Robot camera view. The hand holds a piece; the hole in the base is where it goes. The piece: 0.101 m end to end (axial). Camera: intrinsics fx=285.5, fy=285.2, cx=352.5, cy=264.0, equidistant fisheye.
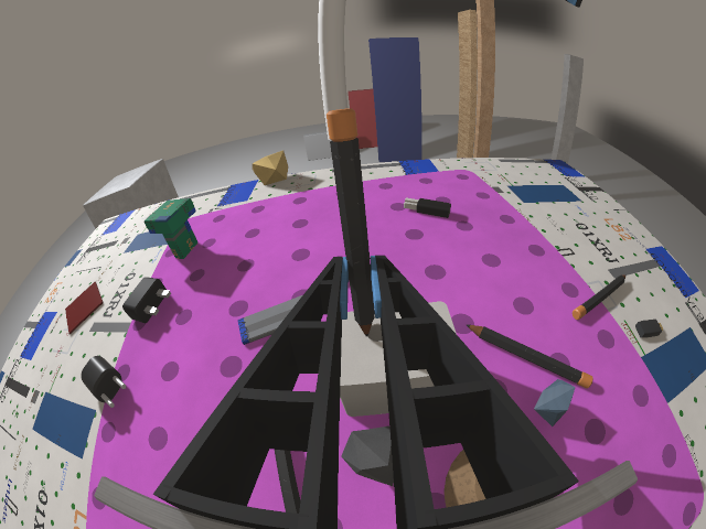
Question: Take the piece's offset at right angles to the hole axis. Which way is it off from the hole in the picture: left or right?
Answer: Left
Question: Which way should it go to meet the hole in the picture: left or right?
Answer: Right
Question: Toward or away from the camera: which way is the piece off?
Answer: Toward the camera
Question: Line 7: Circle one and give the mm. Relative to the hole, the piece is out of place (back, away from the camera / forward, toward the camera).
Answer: Forward, toward the camera, 2.8 mm
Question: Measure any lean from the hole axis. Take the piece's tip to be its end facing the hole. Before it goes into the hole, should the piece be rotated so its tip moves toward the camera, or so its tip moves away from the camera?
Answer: It should be rotated so its tip moves away from the camera.
